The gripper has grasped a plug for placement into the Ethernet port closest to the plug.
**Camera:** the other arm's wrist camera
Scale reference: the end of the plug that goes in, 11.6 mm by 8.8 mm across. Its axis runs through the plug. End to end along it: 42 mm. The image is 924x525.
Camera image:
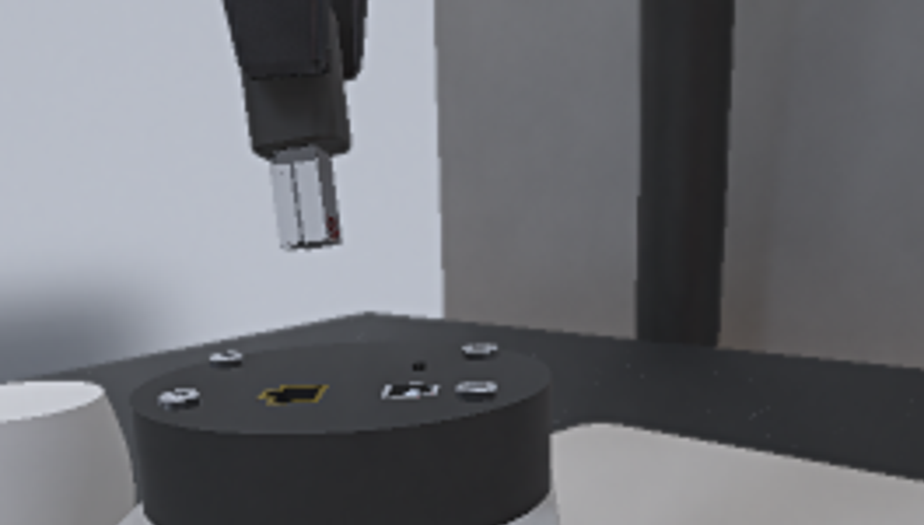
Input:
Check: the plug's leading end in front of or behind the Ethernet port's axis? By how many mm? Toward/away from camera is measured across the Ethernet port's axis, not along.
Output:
Can't tell exactly from this view: probably between 6.0 mm in front and 6.0 mm behind. A closer look or another angle would help.
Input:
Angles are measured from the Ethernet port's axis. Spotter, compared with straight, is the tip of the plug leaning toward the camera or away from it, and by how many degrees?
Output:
Toward the camera, 11°
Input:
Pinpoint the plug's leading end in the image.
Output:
[316, 245]
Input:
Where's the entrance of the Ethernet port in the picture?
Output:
[298, 393]
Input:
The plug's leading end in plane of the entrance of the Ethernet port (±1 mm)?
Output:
no
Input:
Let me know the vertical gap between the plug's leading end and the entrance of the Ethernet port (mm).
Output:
25.3 mm
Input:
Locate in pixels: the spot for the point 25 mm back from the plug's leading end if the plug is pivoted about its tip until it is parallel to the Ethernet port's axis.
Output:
[304, 84]
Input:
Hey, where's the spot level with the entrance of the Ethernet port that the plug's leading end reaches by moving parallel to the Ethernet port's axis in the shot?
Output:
[326, 393]
